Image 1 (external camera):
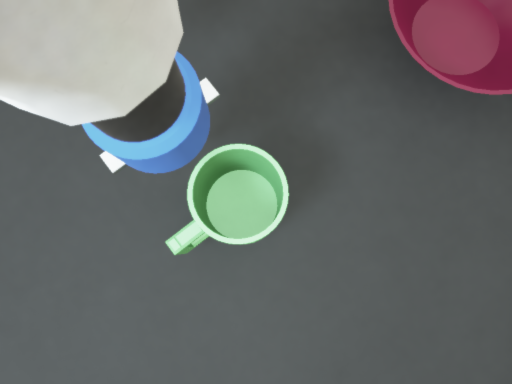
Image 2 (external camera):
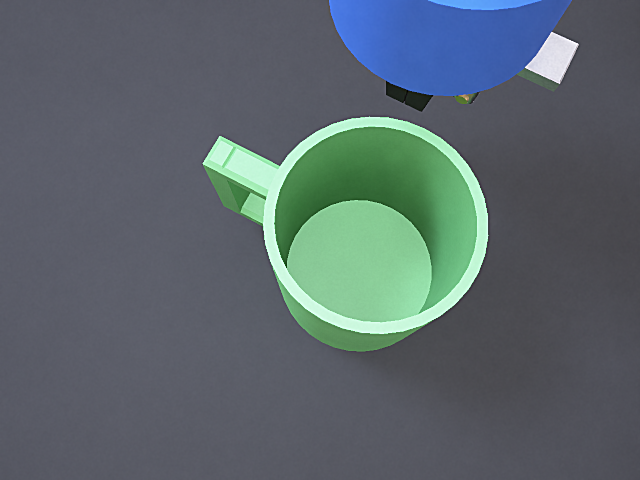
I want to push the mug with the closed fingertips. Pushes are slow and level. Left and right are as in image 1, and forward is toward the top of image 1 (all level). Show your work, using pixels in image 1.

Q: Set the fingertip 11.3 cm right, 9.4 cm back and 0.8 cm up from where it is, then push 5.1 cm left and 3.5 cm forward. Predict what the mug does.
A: Center of mass: (234, 205)
Path: (318, 262) to (252, 216)
The line of the push goes through the center of mass.
That leaves almost no lever to turn it.
Answer: It slides along with almost no turn.
